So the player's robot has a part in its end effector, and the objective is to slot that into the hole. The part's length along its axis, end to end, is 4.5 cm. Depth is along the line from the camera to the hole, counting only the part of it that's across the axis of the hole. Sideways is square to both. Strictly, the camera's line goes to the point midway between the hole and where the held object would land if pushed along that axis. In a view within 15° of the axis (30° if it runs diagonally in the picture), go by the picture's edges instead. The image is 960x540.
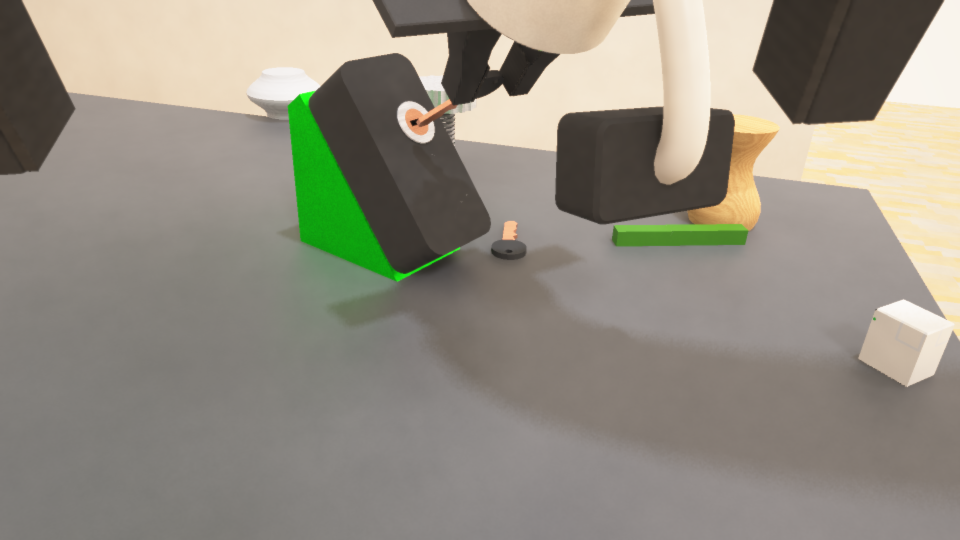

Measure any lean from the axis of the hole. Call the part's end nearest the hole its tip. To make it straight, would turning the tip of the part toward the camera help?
No

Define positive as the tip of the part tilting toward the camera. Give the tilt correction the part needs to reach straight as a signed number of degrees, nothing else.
-21

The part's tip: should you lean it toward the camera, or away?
away

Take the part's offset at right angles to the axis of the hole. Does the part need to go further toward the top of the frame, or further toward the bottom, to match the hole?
Further toward the top

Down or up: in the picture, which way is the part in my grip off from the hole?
down

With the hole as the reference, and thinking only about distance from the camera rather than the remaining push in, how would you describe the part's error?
Closer to the camera than the target

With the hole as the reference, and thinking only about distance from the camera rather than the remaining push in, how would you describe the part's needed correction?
Further from the camera

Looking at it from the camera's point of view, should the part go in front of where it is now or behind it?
behind

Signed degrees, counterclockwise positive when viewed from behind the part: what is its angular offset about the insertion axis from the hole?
-11
